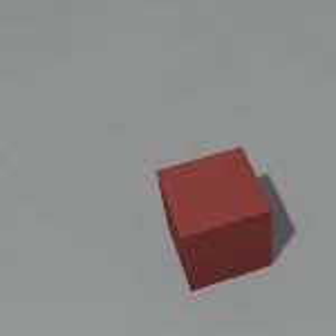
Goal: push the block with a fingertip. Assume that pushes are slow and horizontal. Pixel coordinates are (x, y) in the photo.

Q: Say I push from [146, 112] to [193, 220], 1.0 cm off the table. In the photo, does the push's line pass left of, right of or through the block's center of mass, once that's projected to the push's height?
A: Left of it

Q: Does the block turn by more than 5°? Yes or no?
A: Yes
